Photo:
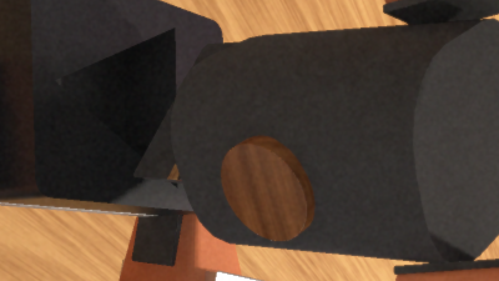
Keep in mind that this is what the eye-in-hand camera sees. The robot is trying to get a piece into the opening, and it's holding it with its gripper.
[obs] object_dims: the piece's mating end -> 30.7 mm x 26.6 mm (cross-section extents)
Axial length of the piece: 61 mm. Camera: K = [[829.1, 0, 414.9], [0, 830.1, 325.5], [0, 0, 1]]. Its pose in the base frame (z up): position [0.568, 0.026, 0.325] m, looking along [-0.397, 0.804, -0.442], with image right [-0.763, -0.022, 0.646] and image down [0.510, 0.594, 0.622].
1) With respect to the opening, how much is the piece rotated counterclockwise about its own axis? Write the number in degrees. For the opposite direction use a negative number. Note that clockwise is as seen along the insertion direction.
29
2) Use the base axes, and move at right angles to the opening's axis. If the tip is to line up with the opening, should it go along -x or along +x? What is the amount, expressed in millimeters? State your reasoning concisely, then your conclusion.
Move down in the image ≈ -8.4 mm, along [0.28, 0.78, 0.55]
Move farther from the camera ≈ -6.1 mm, along [-0.85, 0.47, -0.23]
x: -8.4 × 0.28 + -6.1 × -0.85 = 2.8 mm
So: +x, 2.8 mm
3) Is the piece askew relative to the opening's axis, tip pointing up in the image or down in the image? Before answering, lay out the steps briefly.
Tip at x=196, y=139
50 mm back along its center line: x=421, y=142
If it were straight, that would be at x=422, y=114
The difference has a component of 27.3 px down in the image
At about 6.4 px/mm, that's 27.3 / 6.4 = 4.3 mm
Its rear end leans asin(4.3 / 50) = 5° that way, so its tip points up in the image
So: up
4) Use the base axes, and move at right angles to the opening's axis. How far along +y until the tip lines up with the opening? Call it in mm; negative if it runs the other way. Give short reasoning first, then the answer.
Move down in the image ≈ -8.4 mm, along [0.28, 0.78, 0.55]
Move farther from the camera ≈ -6.1 mm, along [-0.85, 0.47, -0.23]
y: -8.4 × 0.78 + -6.1 × 0.47 = -9.4 mm
So: -9.4
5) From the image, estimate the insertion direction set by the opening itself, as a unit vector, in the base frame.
[0.44, 0.41, -0.80]
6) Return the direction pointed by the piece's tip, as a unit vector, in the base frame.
[0.39, 0.35, -0.85]
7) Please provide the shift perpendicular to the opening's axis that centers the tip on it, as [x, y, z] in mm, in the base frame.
[2.9, -9.4, -3.3]
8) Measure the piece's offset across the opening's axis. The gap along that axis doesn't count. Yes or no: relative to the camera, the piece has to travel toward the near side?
Yes
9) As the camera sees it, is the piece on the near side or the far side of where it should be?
the far side
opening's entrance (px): x=140, y=100
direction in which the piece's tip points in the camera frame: [-0.86, -0.12, 0.50]
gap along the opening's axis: 6.3 mm
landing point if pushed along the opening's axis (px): x=173, y=141
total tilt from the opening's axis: 5°
